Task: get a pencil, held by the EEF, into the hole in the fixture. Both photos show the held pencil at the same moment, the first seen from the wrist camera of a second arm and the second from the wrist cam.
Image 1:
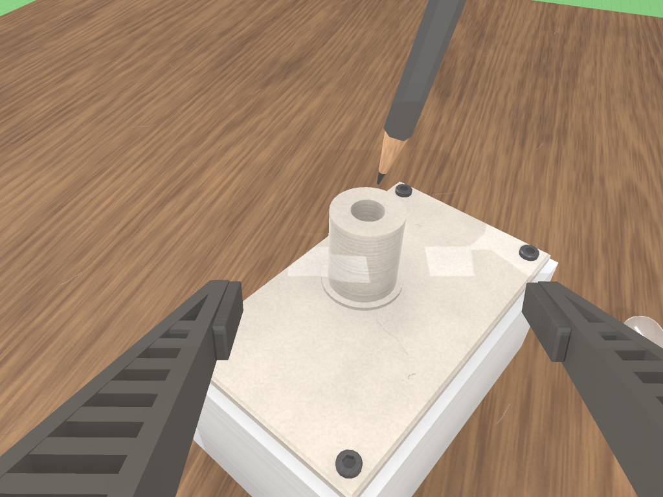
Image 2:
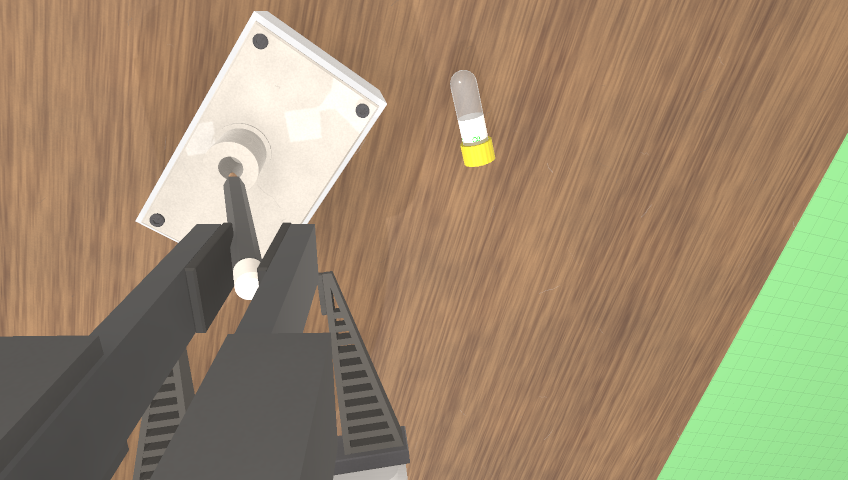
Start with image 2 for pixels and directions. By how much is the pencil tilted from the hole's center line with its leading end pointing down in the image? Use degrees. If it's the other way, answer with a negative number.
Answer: -1

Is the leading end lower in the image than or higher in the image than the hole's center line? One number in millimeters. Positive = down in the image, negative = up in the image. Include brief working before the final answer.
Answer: Leading end at (231, 172), hole at (230, 168)
Gap along the axis ≈ 8.7 mm
Pushed straight in, it lands at (235, 166)
Its miss has a component of 1.9 px up in the image
Scale that way ≈ 2.51 px/mm
Offset = 1.9 / 2.51 = 0.8 mm
Answer: -0.8

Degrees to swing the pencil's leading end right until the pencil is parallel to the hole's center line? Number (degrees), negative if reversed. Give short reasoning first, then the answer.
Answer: Leading end at (231, 172)
50 mm back along its center line: (239, 218)
If it were straight, that would be at (200, 220)
The difference has a component of 38.0 px right
At about 3.57 px/mm, that's 38.0 / 3.57 = 10.6 mm
Its back end leans asin(10.6 / 50) = 12° that way, so its leading end points left
Answer: 12
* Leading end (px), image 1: (378, 183)
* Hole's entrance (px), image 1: (367, 210)
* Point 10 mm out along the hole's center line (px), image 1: (370, 180)
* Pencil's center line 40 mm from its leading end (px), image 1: (433, 36)
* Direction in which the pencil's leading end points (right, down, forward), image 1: [-0.23, 0.68, 0.69]
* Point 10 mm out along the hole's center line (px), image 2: (225, 175)
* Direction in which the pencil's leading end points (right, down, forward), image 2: [-0.36, -0.38, 0.85]
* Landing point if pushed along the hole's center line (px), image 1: (375, 209)

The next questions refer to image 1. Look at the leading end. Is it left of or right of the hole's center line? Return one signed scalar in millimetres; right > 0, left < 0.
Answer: 2.0

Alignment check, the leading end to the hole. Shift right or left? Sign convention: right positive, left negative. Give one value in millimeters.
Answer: -2.0
